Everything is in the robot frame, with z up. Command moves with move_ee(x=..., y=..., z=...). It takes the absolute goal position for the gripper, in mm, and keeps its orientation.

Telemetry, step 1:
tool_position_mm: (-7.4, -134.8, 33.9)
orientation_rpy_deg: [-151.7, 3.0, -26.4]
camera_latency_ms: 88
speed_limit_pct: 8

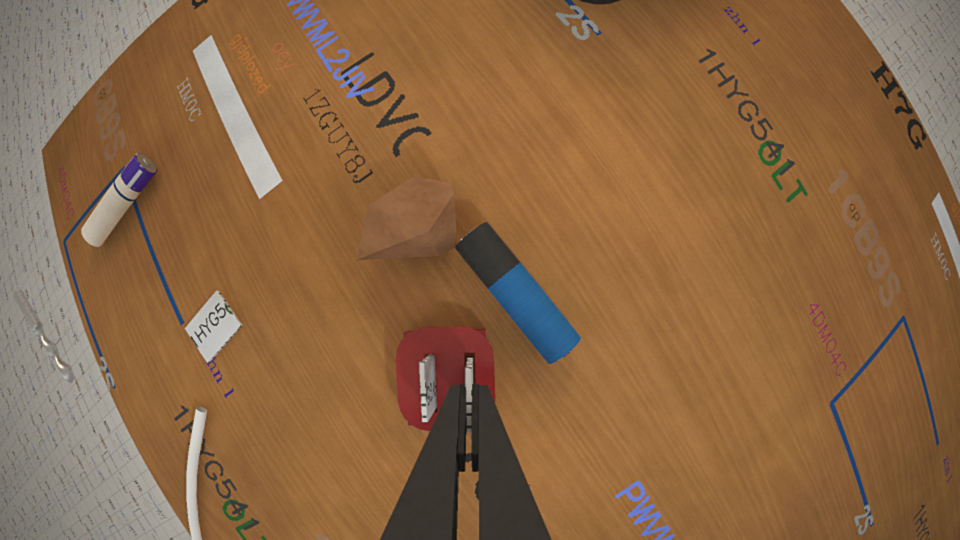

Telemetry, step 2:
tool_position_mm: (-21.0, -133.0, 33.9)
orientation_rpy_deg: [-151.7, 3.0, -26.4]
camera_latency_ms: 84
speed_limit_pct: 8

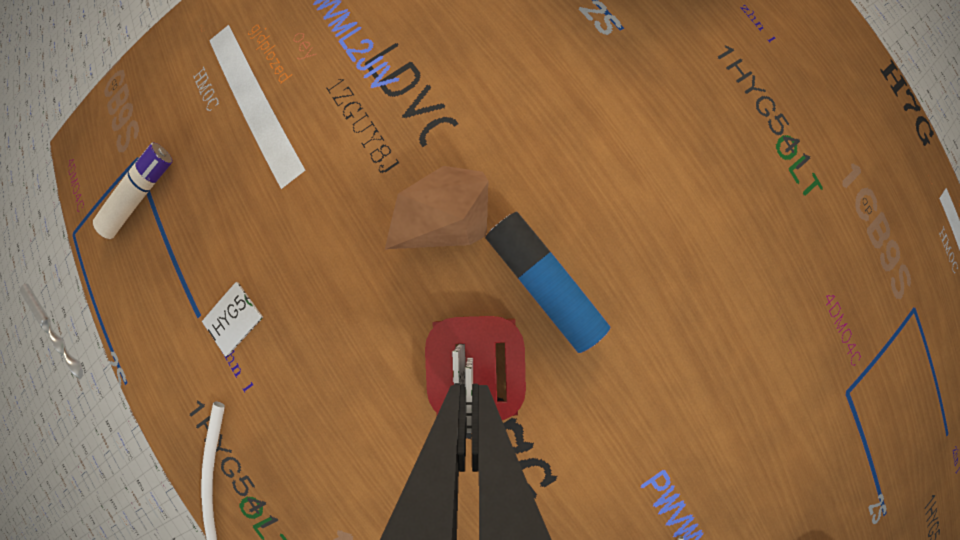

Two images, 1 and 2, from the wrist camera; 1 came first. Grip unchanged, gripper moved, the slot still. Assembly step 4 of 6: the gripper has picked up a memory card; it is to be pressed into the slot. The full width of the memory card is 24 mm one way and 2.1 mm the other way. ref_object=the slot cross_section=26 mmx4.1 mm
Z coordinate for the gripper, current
33.9

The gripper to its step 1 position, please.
move_ee(x=-7.4, y=-134.8, z=33.9)
